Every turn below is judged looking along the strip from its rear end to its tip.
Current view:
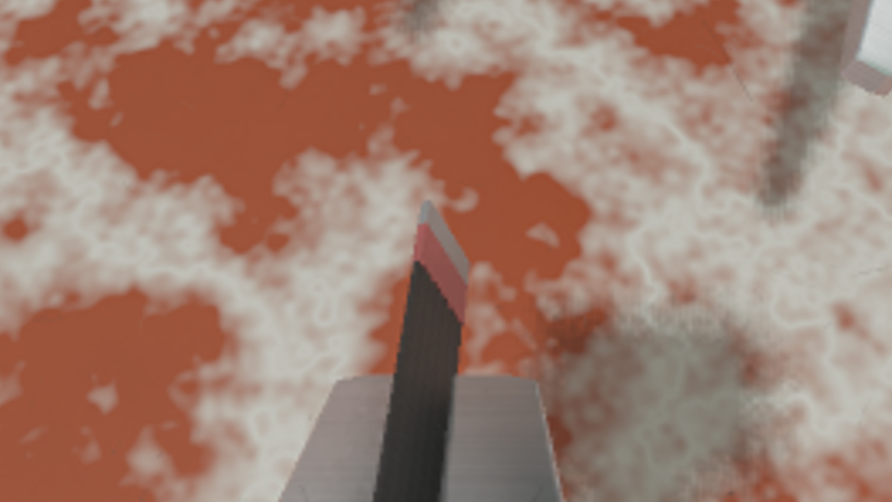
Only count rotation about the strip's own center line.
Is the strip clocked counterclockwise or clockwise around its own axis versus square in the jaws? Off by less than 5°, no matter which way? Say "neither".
counterclockwise
